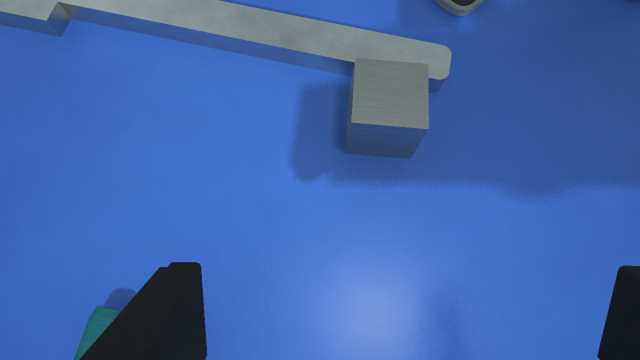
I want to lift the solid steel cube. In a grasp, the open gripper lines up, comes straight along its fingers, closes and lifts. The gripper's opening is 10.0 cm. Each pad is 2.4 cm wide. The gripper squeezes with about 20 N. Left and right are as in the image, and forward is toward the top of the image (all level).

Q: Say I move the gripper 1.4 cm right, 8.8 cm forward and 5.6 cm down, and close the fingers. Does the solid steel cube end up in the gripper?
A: No

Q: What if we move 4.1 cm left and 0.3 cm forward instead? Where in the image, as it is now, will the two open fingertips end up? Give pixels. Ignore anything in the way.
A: (39, 297) and (443, 300)

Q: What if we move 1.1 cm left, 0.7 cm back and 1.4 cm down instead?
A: (173, 338) and (536, 339)
